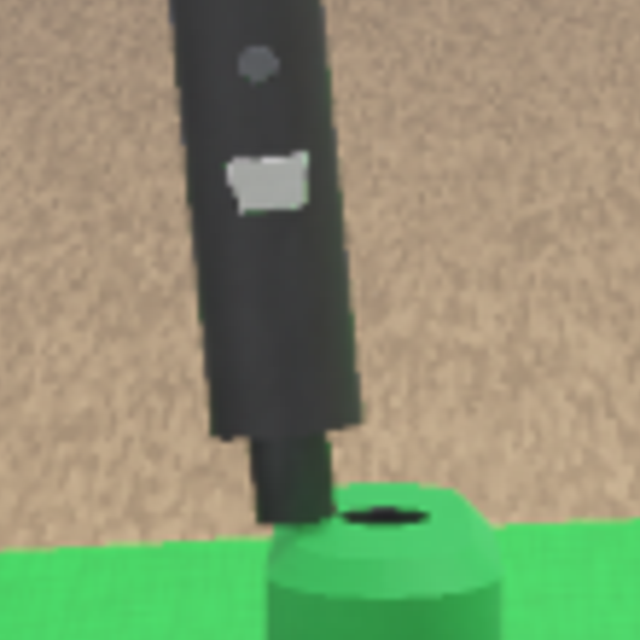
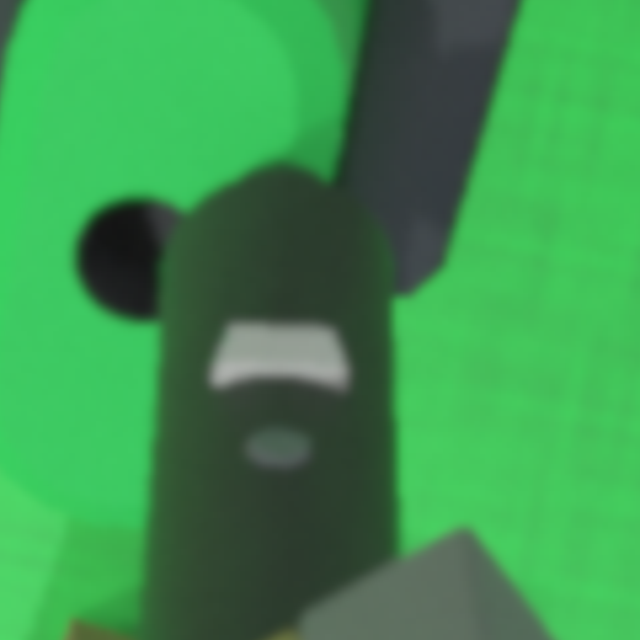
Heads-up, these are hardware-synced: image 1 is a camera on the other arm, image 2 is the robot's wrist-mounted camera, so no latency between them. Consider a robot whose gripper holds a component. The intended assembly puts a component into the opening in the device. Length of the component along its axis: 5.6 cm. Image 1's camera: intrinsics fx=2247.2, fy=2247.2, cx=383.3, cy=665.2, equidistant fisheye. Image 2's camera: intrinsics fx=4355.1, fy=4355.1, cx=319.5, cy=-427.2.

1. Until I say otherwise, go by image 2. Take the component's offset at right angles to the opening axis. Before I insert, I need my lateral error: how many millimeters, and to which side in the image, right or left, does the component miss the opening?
5 mm, right
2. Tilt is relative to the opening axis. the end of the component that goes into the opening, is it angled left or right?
left
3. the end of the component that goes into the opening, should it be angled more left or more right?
right
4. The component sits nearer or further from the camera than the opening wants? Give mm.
Nearer, 4 mm.
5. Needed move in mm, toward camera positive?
-4 mm
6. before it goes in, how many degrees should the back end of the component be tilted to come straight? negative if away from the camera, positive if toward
+4°
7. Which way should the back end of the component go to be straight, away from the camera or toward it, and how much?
Toward the camera, 4 degrees.
